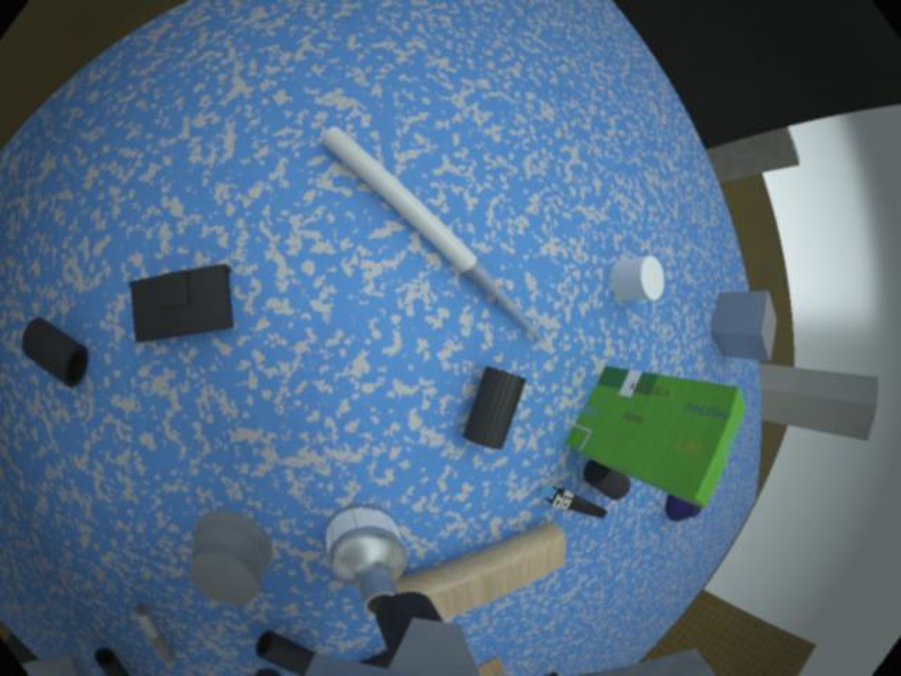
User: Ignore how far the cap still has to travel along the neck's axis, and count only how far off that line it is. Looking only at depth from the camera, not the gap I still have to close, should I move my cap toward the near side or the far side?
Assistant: Toward the far side.

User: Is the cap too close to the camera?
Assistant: Yes.

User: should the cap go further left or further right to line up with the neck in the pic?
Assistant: further left

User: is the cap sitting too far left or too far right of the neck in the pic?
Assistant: too far right
